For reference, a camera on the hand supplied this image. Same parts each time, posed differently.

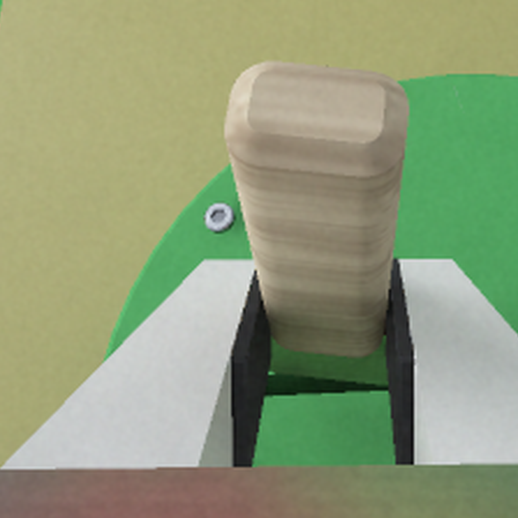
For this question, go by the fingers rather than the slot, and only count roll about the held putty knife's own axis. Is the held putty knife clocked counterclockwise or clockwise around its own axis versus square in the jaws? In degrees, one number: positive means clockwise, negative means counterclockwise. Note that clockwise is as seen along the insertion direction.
6.8

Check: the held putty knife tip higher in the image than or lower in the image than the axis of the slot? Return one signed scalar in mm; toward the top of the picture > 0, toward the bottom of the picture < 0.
0.1

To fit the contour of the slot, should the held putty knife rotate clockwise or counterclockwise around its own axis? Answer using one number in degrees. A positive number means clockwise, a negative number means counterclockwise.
-6.8

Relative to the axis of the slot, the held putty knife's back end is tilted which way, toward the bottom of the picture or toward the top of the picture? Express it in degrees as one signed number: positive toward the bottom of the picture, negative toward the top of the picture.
-0.7

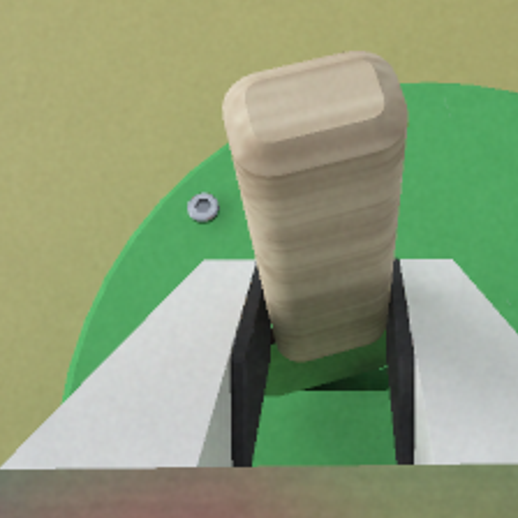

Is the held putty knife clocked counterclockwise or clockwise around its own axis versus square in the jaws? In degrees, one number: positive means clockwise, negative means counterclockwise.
-14.9

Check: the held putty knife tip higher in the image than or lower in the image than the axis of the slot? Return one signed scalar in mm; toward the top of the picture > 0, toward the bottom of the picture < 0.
-0.3

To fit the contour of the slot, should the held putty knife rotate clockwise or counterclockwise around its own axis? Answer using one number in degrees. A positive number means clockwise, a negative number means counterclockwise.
14.9

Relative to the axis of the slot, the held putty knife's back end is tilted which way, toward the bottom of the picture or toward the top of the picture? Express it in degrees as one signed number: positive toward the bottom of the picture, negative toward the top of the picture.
-0.3
